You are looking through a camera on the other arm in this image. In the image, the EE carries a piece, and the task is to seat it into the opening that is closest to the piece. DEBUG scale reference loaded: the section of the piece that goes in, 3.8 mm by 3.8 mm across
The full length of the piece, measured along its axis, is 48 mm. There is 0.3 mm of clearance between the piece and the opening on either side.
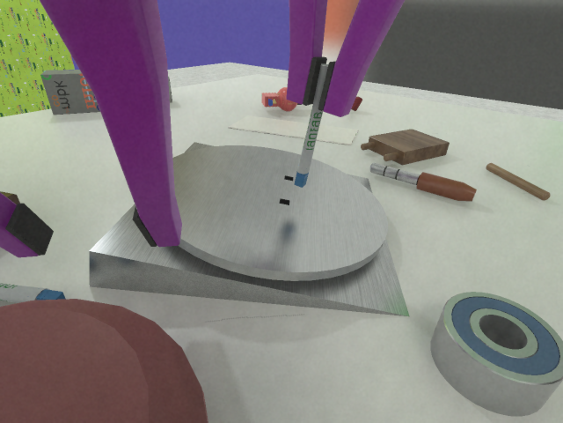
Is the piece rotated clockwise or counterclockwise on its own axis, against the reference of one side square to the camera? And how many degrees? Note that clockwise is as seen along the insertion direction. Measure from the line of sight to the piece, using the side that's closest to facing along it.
Can't tell exactly from this view: probably between 41° clockwise and 11° counterclockwise. A closer look or another angle would help.
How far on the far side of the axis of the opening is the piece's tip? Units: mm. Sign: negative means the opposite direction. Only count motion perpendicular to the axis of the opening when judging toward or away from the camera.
-0.9
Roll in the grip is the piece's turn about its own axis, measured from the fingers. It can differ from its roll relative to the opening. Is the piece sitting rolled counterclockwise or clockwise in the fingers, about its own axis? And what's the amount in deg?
Unclear from this view: probably between 8° clockwise and 44° counterclockwise. A closer look or another angle would help.
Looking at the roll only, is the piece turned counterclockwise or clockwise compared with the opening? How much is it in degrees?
Hard to tell from this view: somewhere between 60° clockwise and 8° clockwise. A closer look or another angle would help.
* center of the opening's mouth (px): (284, 201)
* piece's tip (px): (299, 184)
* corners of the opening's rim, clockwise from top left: (280, 198), (289, 200), (289, 205), (279, 203)
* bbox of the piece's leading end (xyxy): [294, 181, 305, 188]
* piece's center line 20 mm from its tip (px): (310, 140)
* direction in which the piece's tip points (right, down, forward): [-0.18, 0.84, 0.51]
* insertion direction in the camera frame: [-0.18, 0.84, 0.52]
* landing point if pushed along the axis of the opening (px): (295, 205)
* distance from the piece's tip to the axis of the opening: 4.9 mm
